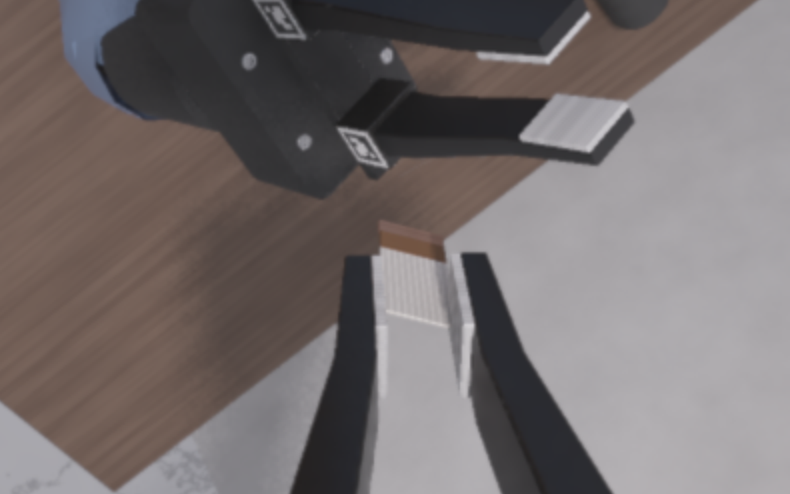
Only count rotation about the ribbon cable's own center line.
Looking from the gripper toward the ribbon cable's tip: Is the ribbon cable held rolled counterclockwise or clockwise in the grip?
Clockwise
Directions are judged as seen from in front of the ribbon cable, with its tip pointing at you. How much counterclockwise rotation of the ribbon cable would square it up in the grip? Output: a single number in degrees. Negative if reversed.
-18
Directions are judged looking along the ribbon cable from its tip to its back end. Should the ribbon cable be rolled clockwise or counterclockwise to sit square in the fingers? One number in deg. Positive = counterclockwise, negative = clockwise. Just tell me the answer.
-18
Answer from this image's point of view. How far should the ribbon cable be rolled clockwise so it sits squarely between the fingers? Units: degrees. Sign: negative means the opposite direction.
-18
